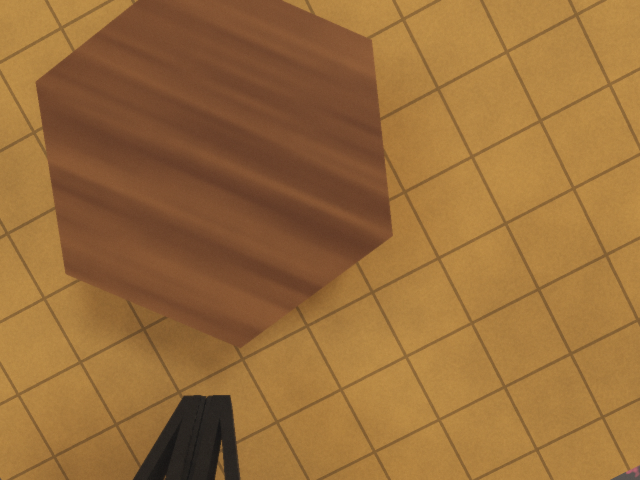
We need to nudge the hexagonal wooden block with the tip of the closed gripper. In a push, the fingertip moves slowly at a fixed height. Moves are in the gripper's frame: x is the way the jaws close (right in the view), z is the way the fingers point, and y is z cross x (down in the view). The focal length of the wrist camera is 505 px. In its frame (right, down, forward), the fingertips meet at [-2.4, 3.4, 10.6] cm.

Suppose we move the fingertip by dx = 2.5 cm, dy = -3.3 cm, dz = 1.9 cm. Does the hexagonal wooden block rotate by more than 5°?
Yes.
